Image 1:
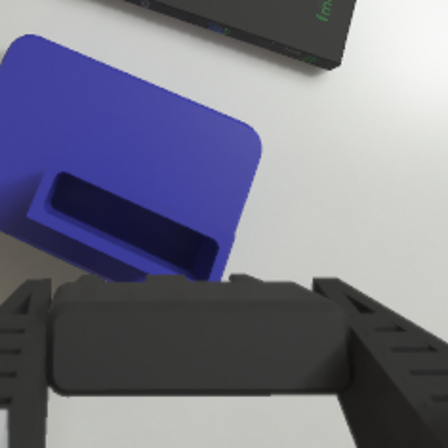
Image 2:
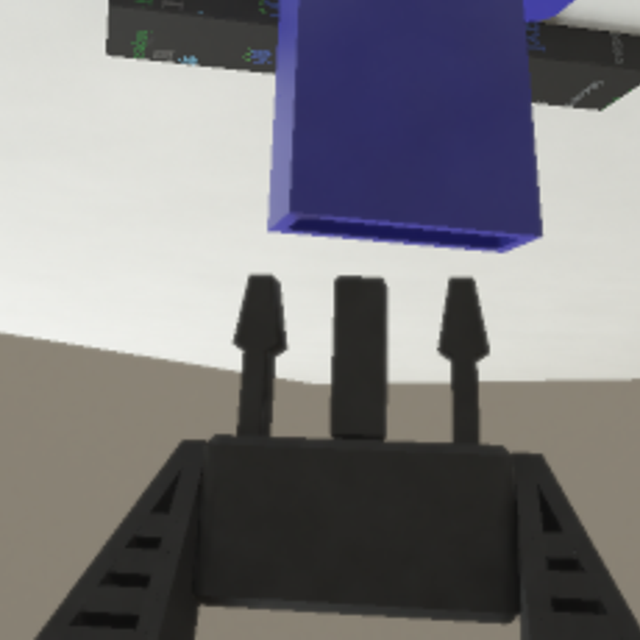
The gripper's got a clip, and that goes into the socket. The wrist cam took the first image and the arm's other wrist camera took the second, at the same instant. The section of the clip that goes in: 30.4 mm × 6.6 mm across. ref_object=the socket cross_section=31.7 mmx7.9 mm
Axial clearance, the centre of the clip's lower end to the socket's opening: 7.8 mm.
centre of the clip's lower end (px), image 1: [164, 295]
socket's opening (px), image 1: [130, 226]
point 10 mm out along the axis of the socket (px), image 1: [133, 230]
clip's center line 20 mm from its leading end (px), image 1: [182, 322]
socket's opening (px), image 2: [404, 234]
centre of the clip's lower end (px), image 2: [362, 280]
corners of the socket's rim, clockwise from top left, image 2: [285, 230], [300, 217], [522, 238], [497, 249]
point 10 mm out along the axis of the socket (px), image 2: [405, 311]
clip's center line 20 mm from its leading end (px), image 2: [358, 464]
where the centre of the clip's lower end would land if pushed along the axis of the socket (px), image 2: [362, 216]
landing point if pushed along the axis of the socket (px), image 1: [159, 288]
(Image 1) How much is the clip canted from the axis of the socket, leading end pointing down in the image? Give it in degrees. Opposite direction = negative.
0
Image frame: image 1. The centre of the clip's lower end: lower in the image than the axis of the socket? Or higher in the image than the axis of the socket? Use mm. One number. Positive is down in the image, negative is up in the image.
10
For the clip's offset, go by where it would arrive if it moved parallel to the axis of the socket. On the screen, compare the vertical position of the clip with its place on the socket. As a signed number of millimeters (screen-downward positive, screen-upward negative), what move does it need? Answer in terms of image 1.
-10 mm
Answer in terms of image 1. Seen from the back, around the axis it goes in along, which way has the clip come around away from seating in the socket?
Counterclockwise
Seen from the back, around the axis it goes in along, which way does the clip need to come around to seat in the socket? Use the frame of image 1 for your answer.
Clockwise
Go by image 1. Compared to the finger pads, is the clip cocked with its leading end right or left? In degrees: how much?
0°
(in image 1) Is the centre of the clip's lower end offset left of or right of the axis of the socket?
right
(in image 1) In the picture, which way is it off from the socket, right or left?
right
